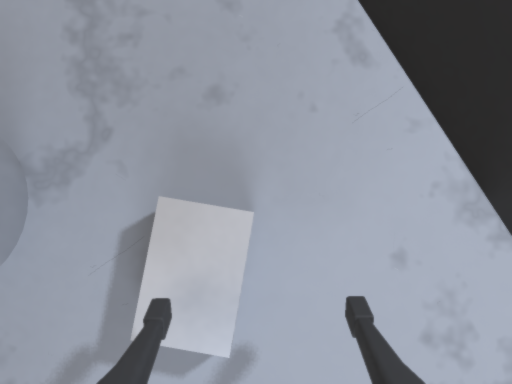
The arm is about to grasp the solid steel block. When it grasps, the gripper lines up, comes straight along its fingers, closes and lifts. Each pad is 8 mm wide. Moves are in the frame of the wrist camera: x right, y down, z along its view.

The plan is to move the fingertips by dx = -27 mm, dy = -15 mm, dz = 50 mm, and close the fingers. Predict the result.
It's held firmly, and lifts cleanly.
